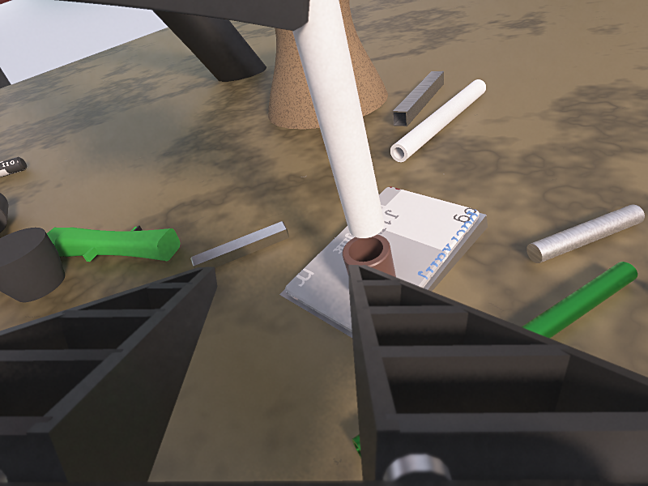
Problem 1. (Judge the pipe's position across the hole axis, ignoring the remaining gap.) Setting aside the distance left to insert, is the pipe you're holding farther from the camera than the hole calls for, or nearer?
Nearer

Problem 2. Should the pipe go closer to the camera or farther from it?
Farther

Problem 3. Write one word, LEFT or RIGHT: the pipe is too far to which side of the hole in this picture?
RIGHT

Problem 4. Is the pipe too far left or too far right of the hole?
right

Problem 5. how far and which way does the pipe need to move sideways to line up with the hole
2 mm left
